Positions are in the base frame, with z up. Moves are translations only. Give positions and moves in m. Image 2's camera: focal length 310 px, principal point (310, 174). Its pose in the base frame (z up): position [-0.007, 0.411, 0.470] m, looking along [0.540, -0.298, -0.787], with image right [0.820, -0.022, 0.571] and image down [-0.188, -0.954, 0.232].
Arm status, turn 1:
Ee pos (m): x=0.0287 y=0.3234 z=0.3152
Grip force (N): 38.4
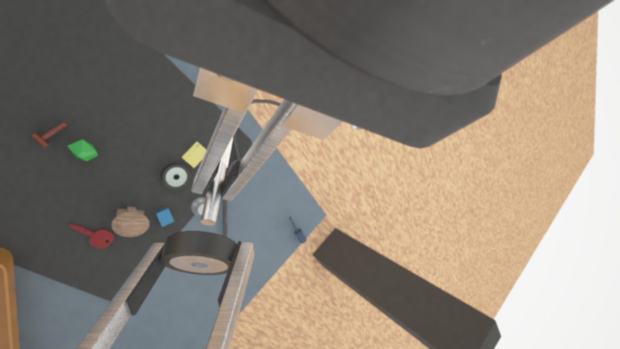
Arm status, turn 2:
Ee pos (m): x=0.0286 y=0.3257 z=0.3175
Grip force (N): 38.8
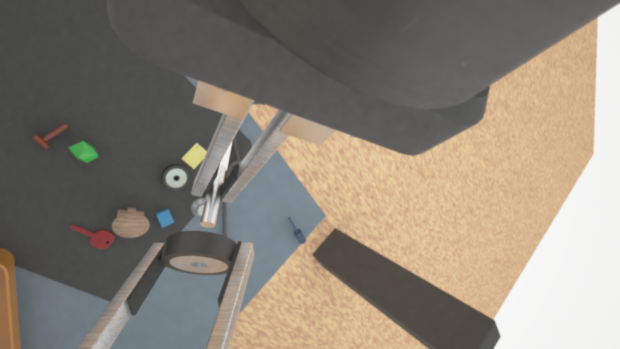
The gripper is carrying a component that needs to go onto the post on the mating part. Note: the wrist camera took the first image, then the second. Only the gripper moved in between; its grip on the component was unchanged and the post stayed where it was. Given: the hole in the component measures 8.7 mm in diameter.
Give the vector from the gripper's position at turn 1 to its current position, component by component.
x=-0.0001 y=0.0023 z=0.0023
